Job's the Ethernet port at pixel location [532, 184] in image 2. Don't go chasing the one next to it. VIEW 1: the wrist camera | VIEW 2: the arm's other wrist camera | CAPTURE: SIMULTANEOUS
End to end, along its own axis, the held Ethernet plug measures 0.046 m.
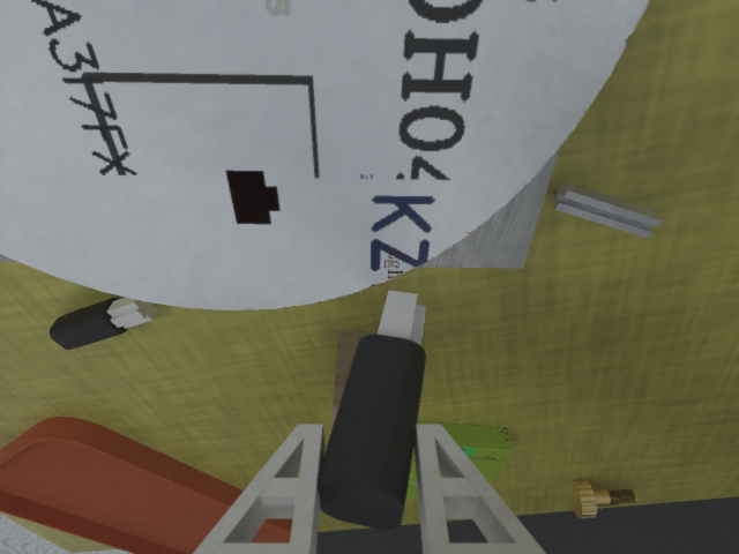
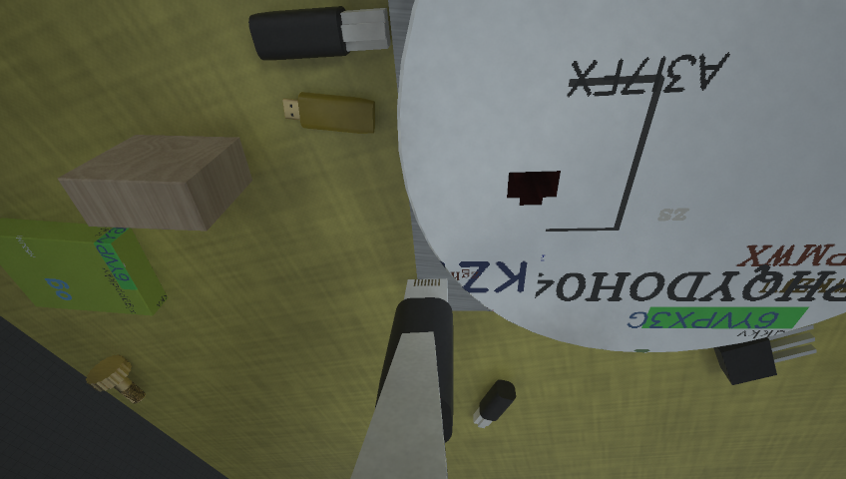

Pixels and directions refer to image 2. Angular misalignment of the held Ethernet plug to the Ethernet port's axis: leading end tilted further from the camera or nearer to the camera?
further
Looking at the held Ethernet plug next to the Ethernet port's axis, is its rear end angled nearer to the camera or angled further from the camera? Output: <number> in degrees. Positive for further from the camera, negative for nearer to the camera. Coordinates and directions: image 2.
-12
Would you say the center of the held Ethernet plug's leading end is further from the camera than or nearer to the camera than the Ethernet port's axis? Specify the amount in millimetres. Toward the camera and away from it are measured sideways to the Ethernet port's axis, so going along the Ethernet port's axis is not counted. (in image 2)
further, 29.8 mm
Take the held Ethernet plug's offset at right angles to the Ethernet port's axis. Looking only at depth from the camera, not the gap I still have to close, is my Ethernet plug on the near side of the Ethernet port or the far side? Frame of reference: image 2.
It's on the far side.
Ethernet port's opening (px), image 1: (249, 198)
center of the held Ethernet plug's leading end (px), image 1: (401, 309)
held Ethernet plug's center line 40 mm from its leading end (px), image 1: (366, 471)
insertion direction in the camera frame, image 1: [0.00, -0.65, 0.76]
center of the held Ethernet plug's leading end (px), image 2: (428, 288)
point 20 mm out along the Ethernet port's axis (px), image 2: (549, 232)
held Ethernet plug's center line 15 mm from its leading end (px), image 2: (424, 319)
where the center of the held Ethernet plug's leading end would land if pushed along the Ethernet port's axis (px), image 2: (428, 280)
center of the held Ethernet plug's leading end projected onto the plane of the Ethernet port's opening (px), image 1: (401, 300)
